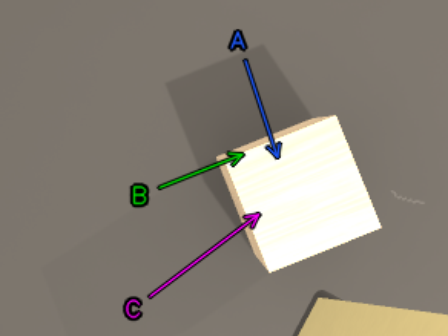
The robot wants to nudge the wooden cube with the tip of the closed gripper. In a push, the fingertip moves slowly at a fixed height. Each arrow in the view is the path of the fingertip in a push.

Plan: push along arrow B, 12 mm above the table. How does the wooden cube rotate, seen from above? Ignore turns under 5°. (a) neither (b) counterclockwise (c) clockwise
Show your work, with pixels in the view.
The push goes from (159, 187) to (242, 154).
In the view, it goes mostly right.
The center of mass is at (292, 189).
The push's line passes above the center of mass.
Pushing right, above the center of mass, turns it clockwise.
Answer: c
